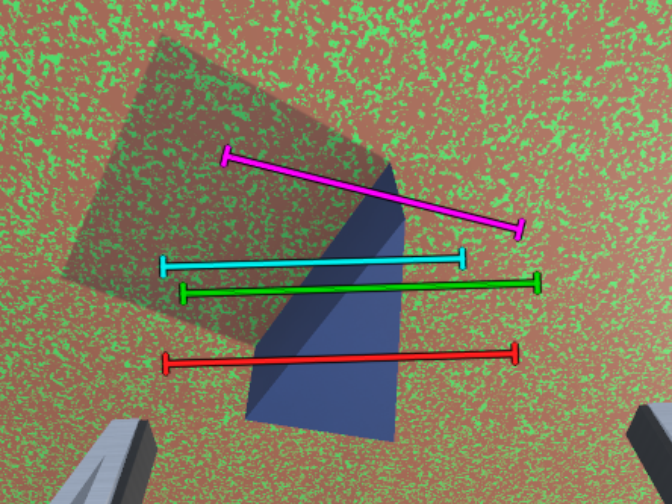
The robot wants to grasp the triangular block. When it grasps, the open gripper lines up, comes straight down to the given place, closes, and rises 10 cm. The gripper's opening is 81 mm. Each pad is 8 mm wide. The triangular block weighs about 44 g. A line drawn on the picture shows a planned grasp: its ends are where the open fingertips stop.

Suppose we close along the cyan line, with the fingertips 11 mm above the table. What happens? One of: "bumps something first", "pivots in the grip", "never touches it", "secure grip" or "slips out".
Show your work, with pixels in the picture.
Open fingertips: [163, 266] and [462, 258]
Way in: clear.
The fingers overlap it by 19 mm from their tips.
Width at the pads: 16 mm
Once gripped, the pads press on it about 15° from head-on.
Weight: about 44 g
Center of mass: [342, 335], 24 mm horizontally from the middle of where it's gripped
The pads can hold that.
Answer: secure grip
